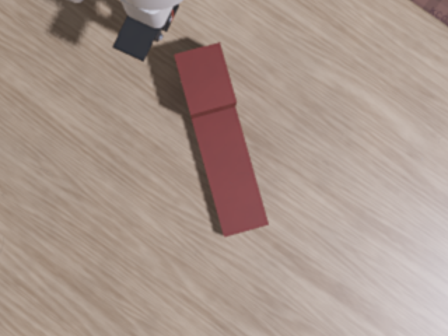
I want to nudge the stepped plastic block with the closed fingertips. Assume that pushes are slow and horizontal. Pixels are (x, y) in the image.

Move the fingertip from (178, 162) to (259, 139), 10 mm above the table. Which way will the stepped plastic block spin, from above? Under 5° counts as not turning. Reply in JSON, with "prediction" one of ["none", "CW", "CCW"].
{"prediction": "CCW"}
